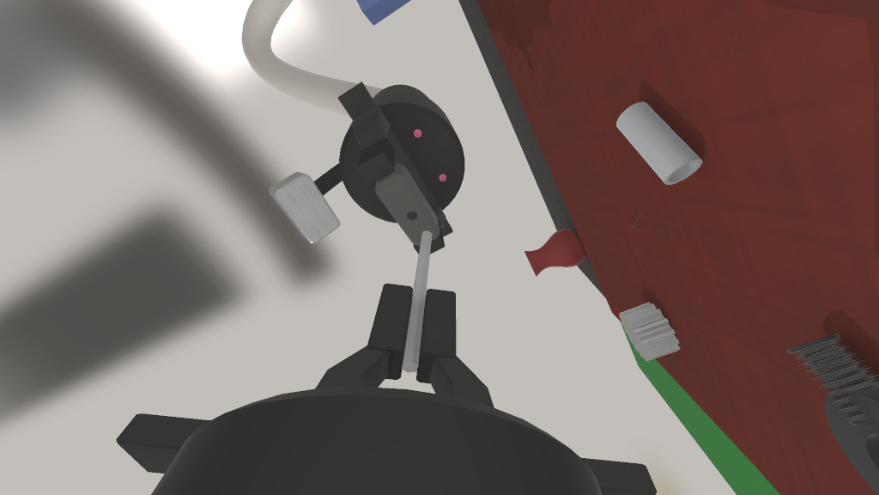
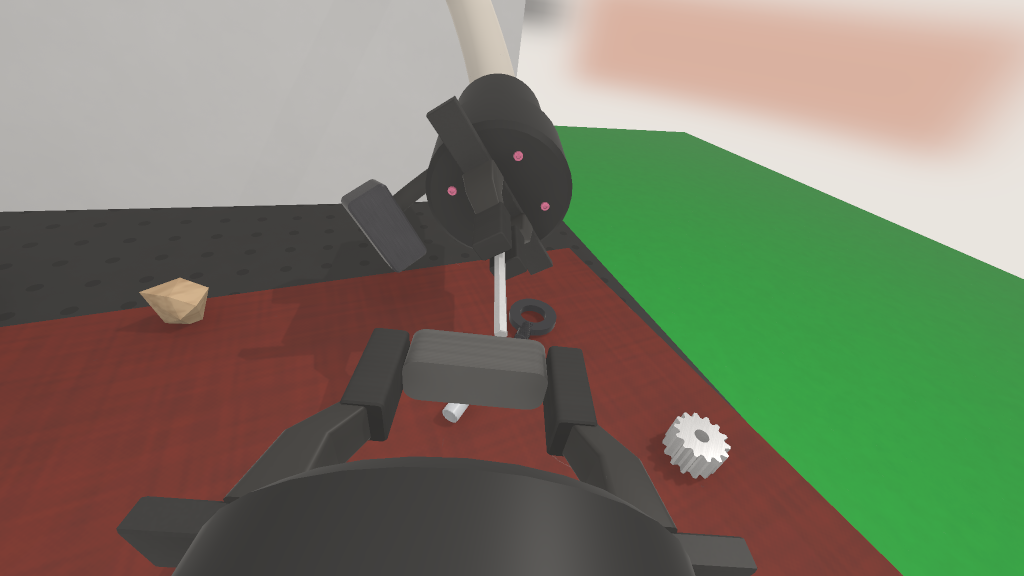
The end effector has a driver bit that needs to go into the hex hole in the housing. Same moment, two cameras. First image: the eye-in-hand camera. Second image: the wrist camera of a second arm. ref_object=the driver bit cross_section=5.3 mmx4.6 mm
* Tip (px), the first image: (426,234)
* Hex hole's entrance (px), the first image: (412,216)
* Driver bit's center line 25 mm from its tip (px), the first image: (422,267)
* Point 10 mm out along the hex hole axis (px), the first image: (413,226)
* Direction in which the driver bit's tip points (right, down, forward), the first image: [0.04, -0.58, 0.81]
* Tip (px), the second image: (500,335)
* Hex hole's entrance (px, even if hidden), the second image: (483,350)
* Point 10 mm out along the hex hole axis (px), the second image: (485,330)
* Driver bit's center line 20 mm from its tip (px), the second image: (500,297)
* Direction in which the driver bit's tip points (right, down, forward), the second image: [0.03, 0.68, -0.73]
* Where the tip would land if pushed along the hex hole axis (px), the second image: (499,361)
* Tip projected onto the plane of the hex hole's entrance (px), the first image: (425,220)

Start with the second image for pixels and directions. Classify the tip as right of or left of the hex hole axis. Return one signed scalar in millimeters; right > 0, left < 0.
6

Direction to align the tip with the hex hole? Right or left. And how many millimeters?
6 mm left

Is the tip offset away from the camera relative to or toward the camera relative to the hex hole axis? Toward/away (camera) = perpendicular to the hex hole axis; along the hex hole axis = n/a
Away

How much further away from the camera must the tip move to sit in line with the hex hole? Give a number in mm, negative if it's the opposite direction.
-4

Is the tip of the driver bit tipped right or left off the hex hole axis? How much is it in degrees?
3 degrees right

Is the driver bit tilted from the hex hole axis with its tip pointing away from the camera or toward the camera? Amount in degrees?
8 degrees away

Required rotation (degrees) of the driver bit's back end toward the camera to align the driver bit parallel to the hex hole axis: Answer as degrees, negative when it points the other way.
-8

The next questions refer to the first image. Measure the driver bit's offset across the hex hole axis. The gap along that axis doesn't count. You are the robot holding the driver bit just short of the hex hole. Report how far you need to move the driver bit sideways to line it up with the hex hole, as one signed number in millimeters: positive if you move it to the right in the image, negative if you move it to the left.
-6 mm

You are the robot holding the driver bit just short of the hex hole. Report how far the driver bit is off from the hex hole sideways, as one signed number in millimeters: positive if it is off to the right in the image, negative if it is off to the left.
+6 mm
